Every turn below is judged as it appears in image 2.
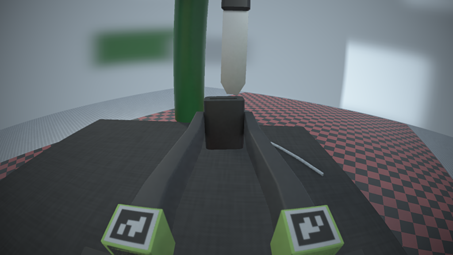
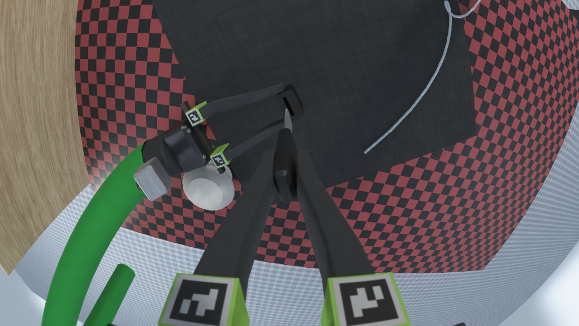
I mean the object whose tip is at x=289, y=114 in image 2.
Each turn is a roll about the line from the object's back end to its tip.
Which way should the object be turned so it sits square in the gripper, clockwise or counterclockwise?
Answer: clockwise
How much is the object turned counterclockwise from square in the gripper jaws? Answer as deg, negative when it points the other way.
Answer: 16
